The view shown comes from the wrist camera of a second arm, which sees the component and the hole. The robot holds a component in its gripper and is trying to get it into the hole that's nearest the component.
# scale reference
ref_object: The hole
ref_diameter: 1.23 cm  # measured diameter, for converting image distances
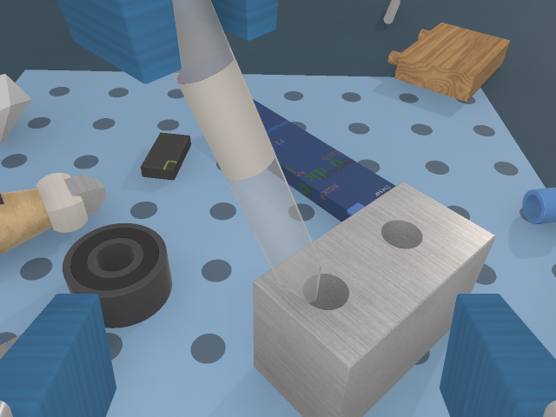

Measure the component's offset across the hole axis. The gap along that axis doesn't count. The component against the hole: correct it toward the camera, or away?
away
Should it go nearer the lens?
No
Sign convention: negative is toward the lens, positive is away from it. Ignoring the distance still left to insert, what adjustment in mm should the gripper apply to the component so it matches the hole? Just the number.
3.5
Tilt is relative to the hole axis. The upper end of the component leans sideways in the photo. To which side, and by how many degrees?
Left, 22°
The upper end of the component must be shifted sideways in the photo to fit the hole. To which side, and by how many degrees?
Right, 22°
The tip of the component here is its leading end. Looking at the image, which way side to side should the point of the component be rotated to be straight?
Left
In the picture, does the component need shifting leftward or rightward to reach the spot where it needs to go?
It needs shifting rightward.
